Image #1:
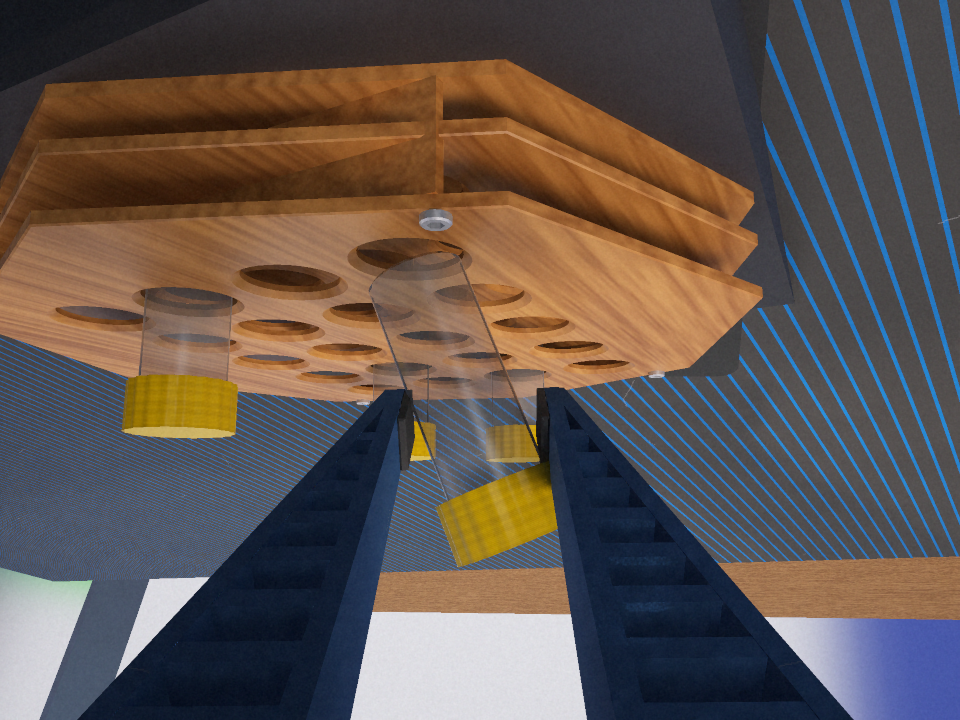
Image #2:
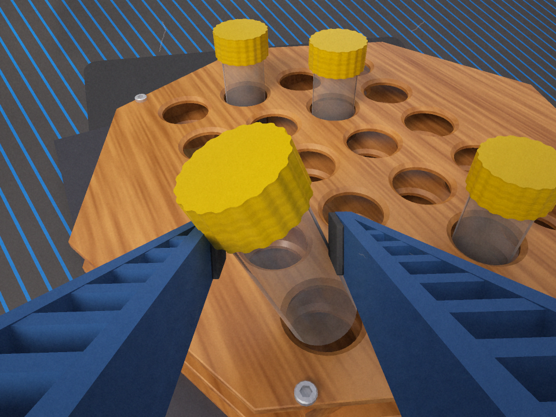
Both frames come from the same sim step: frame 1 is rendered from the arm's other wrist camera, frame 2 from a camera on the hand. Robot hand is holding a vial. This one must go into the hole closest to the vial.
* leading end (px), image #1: (413, 273)
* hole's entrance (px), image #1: (410, 260)
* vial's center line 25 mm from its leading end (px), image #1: (452, 371)
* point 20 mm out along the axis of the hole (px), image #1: (409, 343)
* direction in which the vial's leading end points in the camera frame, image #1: [-0.37, -0.91, 0.19]
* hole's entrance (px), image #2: (324, 313)
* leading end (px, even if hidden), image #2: (322, 313)
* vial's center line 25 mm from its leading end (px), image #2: (295, 268)
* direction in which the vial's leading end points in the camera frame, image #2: [0.37, 0.65, 0.66]
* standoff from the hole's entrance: 3.8 mm
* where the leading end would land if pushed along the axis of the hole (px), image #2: (321, 319)
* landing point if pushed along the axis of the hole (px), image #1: (413, 257)
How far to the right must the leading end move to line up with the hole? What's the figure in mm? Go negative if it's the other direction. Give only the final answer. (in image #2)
0.6
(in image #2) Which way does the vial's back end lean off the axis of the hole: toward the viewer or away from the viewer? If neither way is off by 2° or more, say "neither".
toward
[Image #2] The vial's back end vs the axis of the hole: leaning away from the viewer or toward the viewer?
toward
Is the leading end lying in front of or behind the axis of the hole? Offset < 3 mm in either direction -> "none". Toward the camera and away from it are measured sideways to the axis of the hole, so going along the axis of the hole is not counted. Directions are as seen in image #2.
none
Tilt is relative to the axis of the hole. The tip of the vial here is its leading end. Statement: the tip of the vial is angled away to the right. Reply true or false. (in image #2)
true
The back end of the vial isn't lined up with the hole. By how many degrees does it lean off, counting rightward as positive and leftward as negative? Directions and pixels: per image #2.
-20°
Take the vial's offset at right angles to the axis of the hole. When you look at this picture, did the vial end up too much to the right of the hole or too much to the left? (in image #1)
right
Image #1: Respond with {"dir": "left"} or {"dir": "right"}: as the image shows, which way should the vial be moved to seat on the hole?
{"dir": "left"}
